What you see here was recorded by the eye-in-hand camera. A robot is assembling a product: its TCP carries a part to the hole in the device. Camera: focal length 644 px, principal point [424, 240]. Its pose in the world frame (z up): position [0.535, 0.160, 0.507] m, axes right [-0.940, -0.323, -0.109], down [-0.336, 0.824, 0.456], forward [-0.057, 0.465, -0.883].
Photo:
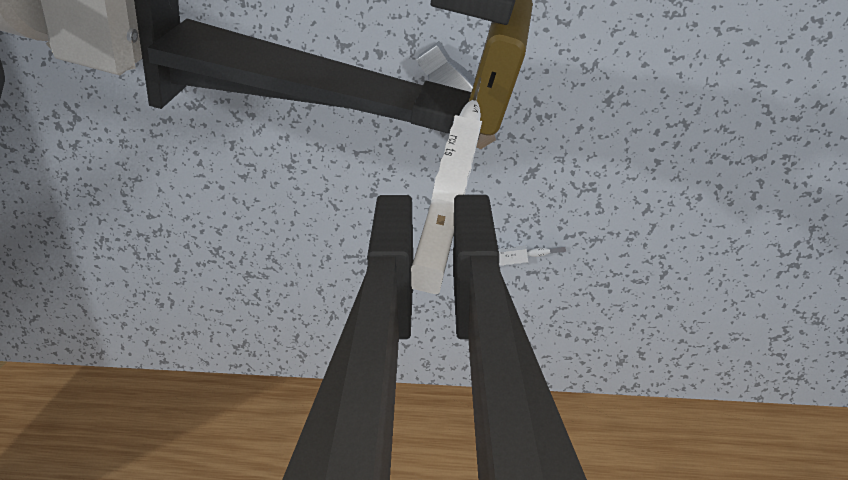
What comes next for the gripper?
Twist the part 4.4° clockwise, as seen from its tail end. Move the part 3.5 mm right and 1.2 mm closer to the camera. Then guide it straight in.
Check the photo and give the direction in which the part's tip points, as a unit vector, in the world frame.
[-0.01, -0.24, -0.97]
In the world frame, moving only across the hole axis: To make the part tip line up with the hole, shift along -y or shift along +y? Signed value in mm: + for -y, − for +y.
1.6
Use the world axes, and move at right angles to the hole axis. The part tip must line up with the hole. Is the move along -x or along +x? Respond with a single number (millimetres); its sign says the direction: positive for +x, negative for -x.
-3.3
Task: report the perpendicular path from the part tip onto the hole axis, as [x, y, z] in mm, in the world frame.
[-3.3, -1.6, 0.4]
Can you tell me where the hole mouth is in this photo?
[491, 79]
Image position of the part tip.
[478, 84]
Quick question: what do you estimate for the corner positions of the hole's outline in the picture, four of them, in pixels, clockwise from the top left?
[491, 71], [496, 72], [491, 88], [486, 87]
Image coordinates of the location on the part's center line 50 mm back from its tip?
[454, 173]
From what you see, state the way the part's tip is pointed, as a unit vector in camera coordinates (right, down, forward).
[0.19, -0.64, 0.75]
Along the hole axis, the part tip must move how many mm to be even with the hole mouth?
2.5 mm
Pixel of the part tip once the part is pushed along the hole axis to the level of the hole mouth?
[479, 80]
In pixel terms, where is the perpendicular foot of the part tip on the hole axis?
[490, 83]
